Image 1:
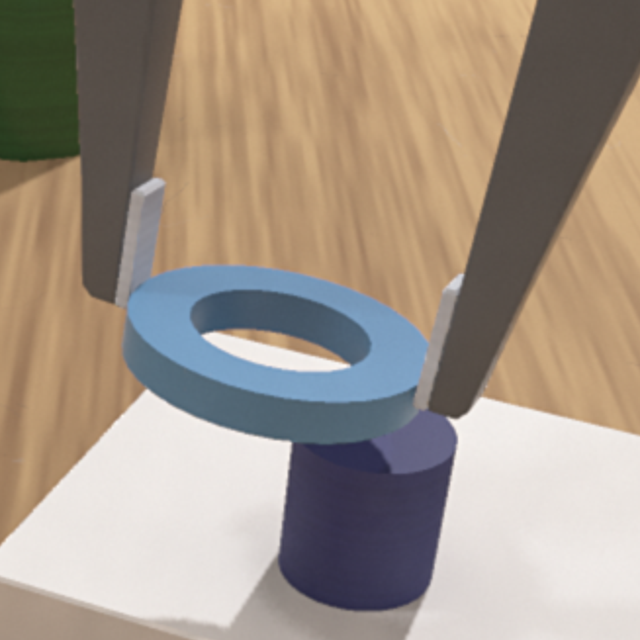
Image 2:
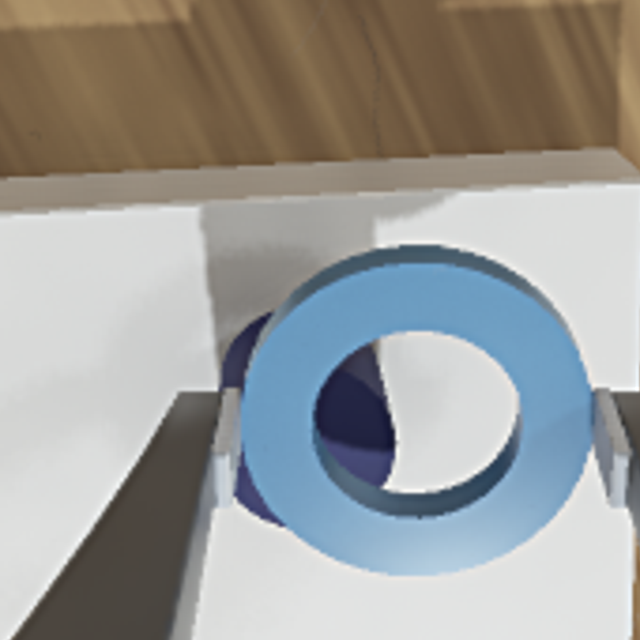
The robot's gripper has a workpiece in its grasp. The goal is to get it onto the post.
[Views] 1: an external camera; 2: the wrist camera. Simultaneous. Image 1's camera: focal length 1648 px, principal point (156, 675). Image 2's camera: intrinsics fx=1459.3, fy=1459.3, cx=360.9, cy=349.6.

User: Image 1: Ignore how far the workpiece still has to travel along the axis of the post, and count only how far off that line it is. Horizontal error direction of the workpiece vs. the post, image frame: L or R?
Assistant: L
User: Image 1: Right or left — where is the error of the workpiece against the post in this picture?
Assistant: Left
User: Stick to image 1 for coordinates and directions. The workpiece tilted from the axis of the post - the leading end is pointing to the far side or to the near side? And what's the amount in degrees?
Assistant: Near side, 3 deg
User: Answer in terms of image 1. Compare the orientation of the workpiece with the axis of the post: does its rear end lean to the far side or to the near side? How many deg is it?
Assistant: Far side, 3 deg
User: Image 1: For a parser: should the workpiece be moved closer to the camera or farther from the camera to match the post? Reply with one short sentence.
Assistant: It should be moved farther from the camera.
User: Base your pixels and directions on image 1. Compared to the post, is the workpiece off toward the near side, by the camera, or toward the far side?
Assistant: Toward the near side, 6.4 mm.
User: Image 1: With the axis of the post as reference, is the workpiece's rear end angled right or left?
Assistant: Right
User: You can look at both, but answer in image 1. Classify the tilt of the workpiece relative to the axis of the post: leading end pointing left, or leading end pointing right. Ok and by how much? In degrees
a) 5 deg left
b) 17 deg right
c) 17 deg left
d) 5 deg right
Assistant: a
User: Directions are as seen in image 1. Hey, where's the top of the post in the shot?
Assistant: (375, 430)
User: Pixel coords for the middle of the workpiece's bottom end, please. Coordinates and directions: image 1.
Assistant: (272, 369)
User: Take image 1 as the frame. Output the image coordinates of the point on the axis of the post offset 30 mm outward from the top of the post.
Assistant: (403, 247)
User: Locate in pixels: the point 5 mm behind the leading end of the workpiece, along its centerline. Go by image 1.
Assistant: (278, 338)
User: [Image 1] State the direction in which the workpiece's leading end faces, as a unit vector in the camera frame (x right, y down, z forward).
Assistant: [-0.15, 0.80, 0.58]
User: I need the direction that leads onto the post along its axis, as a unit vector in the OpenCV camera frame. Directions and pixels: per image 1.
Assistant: [-0.05, 0.78, 0.63]
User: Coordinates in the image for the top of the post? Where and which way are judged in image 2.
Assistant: (306, 448)
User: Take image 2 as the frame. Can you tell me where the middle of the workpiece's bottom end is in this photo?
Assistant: (415, 404)
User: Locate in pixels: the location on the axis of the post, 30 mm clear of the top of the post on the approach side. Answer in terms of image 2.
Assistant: (316, 547)
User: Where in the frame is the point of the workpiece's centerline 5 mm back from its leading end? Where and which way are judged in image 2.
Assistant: (416, 422)
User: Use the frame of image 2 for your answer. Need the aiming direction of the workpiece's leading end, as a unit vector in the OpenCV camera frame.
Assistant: [0.00, -0.42, 0.91]
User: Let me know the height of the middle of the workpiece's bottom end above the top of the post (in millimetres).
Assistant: 11.7 mm
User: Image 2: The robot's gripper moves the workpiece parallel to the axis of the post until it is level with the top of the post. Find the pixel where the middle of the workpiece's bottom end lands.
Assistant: (406, 372)
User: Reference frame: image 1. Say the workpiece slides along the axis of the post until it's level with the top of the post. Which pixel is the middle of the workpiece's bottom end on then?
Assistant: (264, 438)
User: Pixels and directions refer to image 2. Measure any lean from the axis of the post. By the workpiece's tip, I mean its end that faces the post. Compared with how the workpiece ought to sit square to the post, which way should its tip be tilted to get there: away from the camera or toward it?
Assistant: Away from the camera
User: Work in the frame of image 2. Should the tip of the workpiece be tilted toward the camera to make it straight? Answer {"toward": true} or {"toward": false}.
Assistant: {"toward": false}
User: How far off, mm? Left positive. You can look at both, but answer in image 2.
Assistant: -15.6 mm
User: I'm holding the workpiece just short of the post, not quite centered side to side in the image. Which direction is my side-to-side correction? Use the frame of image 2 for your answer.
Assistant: Leftward.
